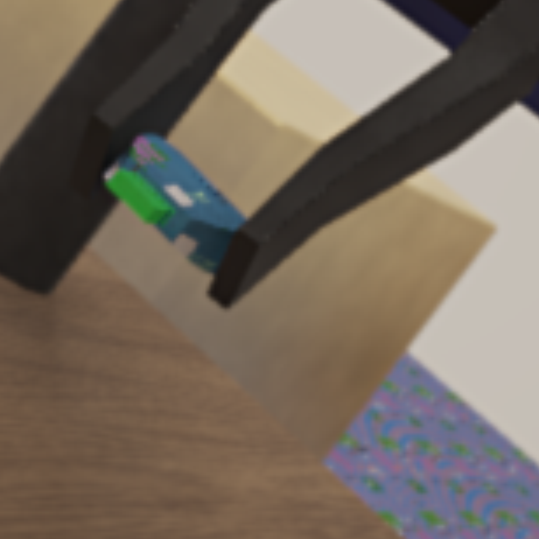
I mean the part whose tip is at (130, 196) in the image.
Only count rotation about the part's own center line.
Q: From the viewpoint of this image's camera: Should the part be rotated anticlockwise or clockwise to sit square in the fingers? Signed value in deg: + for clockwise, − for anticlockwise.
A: -5
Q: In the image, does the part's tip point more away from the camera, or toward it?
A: Toward
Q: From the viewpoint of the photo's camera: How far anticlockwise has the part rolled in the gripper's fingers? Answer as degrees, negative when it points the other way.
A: -5
